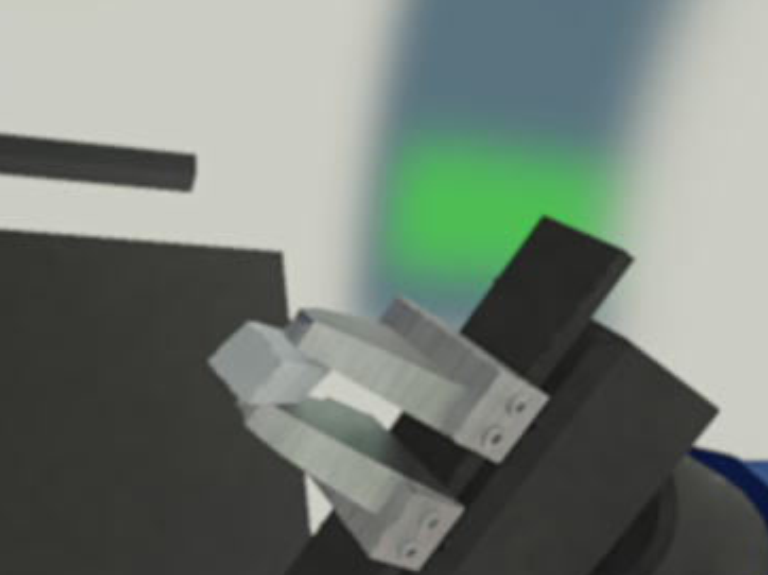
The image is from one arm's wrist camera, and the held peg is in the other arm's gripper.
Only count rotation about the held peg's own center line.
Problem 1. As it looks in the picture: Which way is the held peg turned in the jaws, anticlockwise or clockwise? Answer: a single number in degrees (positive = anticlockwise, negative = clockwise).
-10
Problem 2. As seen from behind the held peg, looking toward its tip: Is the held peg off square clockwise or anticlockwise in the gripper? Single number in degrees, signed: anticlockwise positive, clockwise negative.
+10
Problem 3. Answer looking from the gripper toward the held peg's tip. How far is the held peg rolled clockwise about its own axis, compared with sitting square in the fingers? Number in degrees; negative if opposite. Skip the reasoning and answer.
-10
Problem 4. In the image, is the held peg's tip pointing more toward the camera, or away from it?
Toward
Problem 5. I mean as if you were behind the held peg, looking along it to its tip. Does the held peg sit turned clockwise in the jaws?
No
